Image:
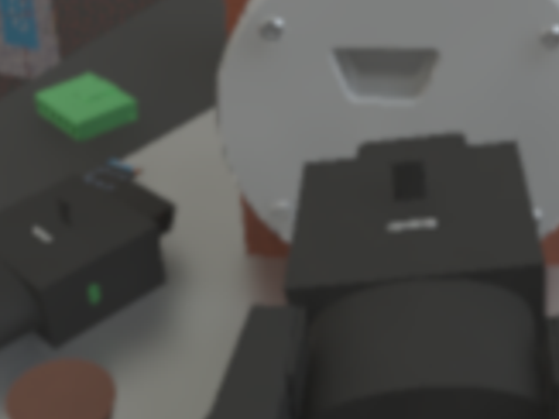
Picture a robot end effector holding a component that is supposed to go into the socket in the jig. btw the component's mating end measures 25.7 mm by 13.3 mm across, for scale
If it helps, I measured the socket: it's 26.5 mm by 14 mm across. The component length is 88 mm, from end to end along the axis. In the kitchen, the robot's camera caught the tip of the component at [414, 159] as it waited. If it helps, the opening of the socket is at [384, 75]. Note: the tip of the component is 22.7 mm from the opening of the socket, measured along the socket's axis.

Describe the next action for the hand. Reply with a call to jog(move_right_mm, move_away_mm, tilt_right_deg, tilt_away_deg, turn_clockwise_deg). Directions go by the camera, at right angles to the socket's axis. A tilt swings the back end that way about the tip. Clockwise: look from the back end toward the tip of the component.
jog(-8.9, -10.6, -3, 1, 7)
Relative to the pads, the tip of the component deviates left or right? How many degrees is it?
Left, 3°
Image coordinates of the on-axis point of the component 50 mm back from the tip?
[419, 288]
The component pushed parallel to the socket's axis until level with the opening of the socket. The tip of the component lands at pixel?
[416, 115]
